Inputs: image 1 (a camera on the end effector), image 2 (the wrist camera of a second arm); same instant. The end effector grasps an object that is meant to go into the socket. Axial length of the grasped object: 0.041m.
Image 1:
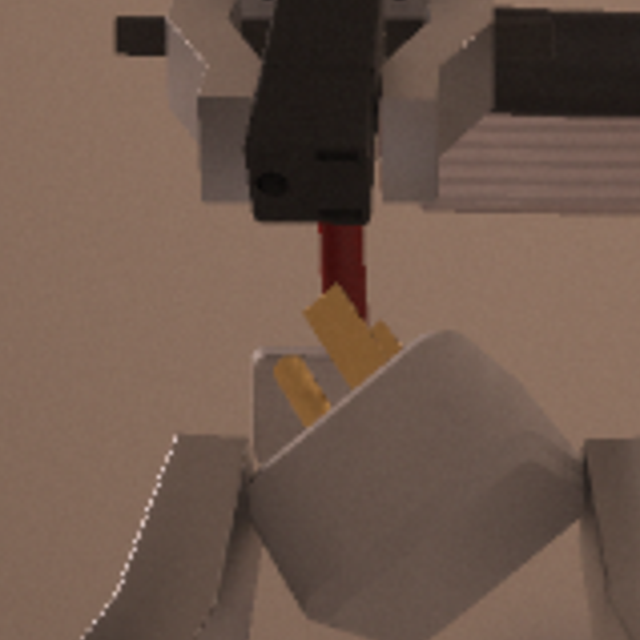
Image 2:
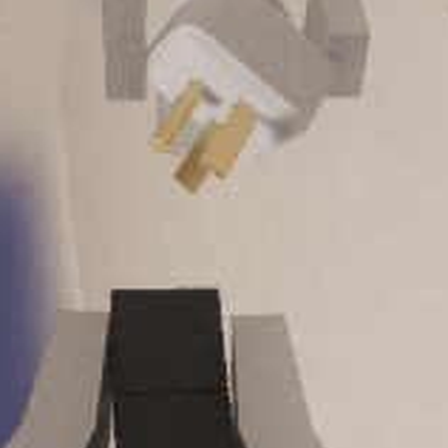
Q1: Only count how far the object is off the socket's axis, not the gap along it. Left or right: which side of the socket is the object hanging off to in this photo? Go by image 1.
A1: right

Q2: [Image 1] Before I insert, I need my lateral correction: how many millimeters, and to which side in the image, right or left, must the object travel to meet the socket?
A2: 3.9 mm, left

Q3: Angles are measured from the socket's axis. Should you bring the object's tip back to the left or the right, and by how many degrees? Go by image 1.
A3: The right, 29°

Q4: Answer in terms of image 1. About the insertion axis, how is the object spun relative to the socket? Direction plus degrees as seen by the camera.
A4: CCW 30°

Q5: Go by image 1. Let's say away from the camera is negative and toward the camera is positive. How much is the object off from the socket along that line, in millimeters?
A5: +2.2 mm

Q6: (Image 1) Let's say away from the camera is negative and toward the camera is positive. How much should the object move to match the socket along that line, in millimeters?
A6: -2.2 mm
